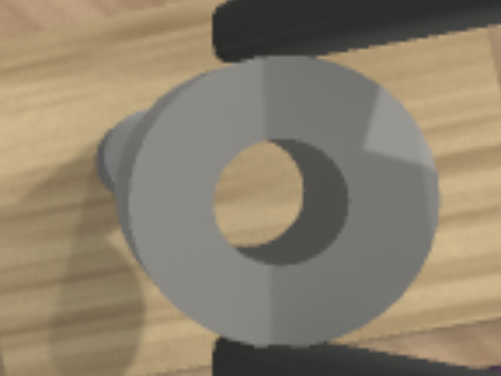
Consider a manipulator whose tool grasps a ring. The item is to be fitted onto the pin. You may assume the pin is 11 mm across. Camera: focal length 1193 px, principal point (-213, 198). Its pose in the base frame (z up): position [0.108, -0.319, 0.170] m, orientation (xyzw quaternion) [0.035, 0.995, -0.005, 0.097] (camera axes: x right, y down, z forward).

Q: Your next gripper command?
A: Swing the ring's rear end 4 deg toward the top of the picture, pivoting on its leading end. Shift the ring 8 mm left and 4 mm toward the top of the picture. Then slide it straight on.
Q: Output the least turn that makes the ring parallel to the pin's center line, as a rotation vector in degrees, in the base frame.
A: [4, 0, 0]
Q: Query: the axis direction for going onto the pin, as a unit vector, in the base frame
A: [0.00, 0.00, -1.00]
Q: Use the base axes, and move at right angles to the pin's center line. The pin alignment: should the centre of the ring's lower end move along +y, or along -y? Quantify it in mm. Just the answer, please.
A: -y, 5 mm
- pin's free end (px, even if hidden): (154, 155)
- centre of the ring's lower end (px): (245, 191)
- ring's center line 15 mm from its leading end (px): (274, 200)
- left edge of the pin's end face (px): (123, 155)
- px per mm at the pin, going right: 9.0
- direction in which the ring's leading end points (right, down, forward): [0.20, -0.06, 0.98]
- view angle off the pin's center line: 6 deg
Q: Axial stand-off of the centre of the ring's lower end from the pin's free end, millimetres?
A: Unclear when looking along the axis: about 3 to 18 mm. A look from the side would help.
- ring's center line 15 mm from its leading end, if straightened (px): (275, 190)
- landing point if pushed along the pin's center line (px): (224, 192)
